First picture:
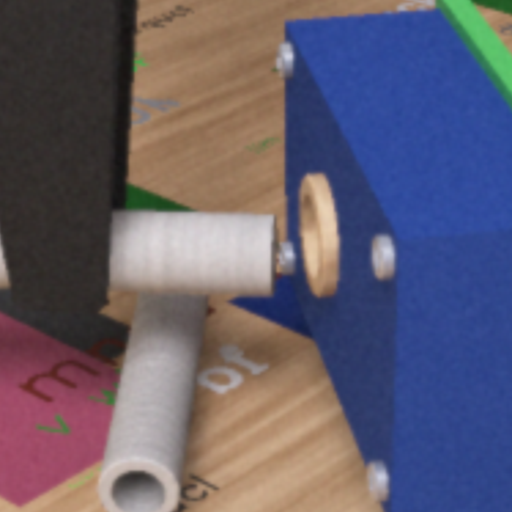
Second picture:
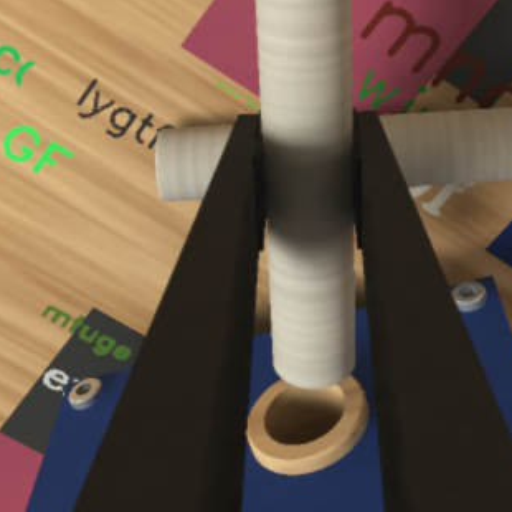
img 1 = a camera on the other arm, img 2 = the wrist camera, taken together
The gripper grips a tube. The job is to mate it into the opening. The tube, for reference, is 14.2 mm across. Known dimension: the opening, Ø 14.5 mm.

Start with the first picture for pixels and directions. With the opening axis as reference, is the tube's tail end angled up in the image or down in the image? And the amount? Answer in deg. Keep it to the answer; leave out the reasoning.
Up, 7.1°

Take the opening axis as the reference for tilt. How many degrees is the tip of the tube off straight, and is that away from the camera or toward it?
13.5°, toward the camera

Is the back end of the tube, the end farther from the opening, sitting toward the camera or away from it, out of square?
Away from it

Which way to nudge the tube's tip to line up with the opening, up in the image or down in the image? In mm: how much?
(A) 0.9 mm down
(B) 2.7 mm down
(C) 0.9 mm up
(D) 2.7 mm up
D

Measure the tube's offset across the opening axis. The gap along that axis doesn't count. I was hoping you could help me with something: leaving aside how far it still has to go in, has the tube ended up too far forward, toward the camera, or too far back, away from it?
back

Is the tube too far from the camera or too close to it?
Too far from the camera, by 5.4 mm.

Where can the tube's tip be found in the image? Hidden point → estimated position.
(274, 255)

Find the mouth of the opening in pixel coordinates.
(310, 236)

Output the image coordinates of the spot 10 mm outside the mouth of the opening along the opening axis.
(253, 241)

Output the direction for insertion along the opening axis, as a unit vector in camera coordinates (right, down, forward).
[0.98, -0.11, 0.14]

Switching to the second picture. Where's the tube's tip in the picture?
(314, 359)

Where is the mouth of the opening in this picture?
(304, 410)

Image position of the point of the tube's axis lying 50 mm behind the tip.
(306, 93)

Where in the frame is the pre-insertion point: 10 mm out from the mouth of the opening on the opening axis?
(287, 364)

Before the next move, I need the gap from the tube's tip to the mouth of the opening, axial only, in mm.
5.8 mm

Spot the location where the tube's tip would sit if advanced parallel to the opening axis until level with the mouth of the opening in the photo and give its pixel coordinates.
(323, 385)

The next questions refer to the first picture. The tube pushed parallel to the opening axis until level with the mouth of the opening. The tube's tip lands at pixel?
(306, 252)
